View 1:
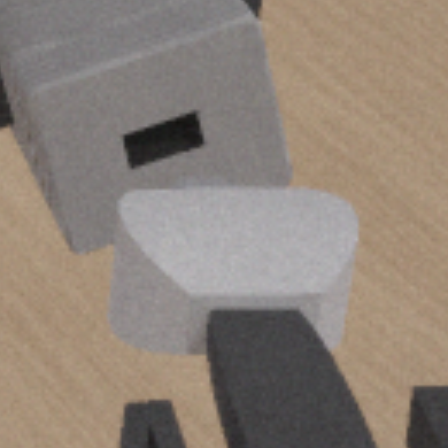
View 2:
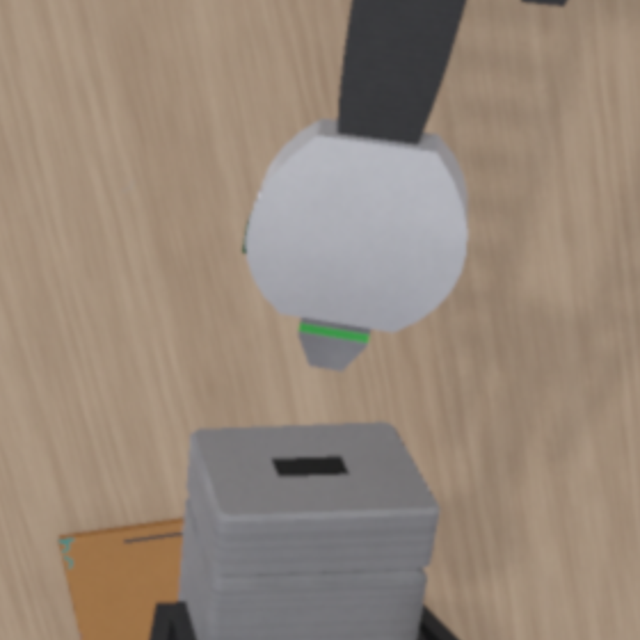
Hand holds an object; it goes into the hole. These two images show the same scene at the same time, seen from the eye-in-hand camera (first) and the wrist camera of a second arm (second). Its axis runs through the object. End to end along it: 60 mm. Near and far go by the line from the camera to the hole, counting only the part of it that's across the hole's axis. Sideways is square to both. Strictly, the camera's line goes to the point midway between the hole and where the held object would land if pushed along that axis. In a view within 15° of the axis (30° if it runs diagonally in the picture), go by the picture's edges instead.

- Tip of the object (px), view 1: [197, 185]
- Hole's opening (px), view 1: [163, 140]
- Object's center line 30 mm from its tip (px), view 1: [286, 411]
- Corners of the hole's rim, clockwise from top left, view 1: [121, 135], [197, 110], [205, 145], [130, 170]
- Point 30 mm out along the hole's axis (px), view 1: [280, 329]
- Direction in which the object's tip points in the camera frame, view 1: [0.00, -0.53, 0.85]
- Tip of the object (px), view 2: [326, 365]
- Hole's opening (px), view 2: [310, 466]
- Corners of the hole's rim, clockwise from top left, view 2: [271, 458], [341, 456], [349, 474], [278, 477]
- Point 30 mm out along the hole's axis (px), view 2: [351, 131]
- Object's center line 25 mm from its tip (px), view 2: [394, 63]
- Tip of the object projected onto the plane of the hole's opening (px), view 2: [312, 474]
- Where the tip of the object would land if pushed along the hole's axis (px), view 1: [160, 125]
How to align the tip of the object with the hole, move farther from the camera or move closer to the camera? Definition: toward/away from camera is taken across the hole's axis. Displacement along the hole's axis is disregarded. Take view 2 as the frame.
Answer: Farther
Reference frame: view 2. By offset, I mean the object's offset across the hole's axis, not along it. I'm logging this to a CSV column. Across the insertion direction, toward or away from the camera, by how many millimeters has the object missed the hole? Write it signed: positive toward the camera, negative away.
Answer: 1.3
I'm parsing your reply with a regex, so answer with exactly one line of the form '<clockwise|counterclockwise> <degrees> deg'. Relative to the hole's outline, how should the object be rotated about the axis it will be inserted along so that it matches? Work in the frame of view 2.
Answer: counterclockwise 17.7 deg
